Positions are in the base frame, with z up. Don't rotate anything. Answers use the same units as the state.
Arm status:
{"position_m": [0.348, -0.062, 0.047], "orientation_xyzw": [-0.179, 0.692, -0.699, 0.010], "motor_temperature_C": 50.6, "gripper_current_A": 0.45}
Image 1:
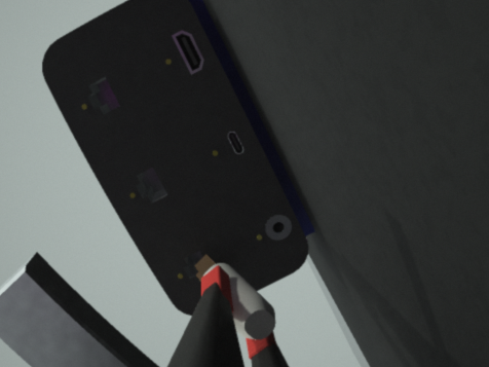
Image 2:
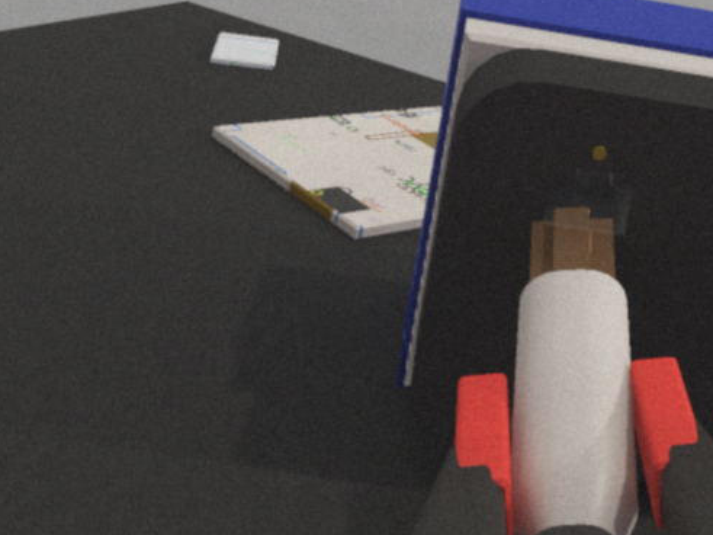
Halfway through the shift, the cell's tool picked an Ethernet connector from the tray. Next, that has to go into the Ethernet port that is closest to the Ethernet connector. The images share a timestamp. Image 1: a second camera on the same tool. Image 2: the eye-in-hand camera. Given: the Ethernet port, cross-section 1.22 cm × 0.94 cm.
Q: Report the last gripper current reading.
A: 0.45 A

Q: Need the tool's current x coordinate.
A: 0.348
